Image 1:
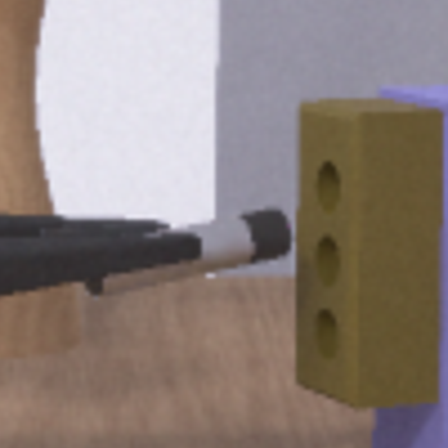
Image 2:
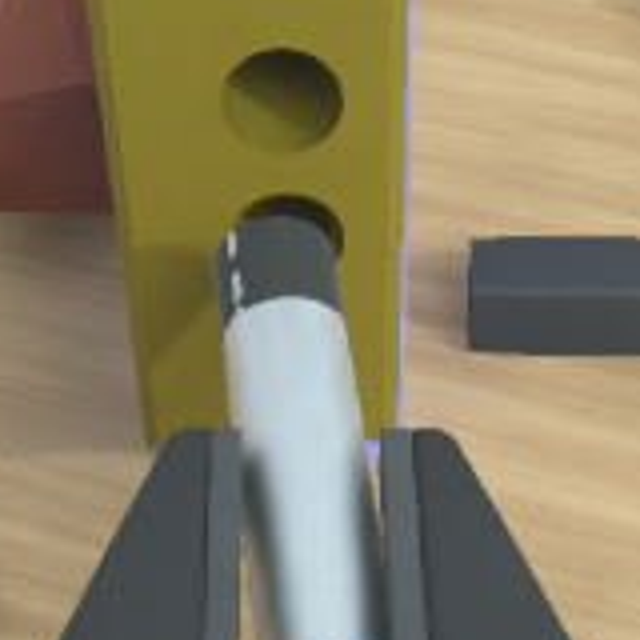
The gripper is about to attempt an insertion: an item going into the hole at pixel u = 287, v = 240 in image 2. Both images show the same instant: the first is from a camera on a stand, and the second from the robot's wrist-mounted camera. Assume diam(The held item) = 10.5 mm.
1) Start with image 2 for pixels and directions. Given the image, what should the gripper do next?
Tilt the item's rear end 5.9° left and 6.6° closer to the camera, pivoting on its tip. Shift the item 1 mm right and 6 mm farther from the camera. Then push it straight in.
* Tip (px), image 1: (280, 232)
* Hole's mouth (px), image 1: (327, 261)
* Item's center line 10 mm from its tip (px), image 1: (238, 241)
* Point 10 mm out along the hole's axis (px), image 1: (284, 264)
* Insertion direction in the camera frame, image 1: [0.90, -0.06, 0.43]
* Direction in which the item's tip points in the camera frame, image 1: [0.85, -0.19, 0.49]
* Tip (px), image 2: (273, 256)
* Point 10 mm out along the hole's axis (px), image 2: (287, 309)
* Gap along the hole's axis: 10 mm
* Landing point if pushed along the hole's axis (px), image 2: (273, 184)
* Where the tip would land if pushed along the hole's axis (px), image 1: (325, 229)
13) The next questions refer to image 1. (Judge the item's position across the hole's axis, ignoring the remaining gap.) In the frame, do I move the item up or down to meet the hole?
down
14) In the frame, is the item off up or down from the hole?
up
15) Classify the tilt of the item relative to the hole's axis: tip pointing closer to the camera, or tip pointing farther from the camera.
Farther
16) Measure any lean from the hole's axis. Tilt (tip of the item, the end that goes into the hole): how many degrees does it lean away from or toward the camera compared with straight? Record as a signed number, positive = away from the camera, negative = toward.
4.5°
